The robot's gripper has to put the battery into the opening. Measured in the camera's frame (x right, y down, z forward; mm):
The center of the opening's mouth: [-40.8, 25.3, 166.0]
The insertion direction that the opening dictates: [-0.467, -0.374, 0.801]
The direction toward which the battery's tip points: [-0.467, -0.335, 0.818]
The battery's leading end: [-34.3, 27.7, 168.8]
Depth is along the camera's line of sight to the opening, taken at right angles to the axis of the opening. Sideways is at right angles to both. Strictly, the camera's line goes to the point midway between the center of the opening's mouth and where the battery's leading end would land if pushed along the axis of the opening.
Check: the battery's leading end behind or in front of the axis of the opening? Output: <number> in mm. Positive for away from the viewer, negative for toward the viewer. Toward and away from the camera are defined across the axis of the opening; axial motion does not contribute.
5.2
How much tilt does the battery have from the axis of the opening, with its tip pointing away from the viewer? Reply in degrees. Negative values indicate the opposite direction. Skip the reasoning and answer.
2
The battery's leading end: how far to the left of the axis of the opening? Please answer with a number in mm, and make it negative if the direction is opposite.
-5.1
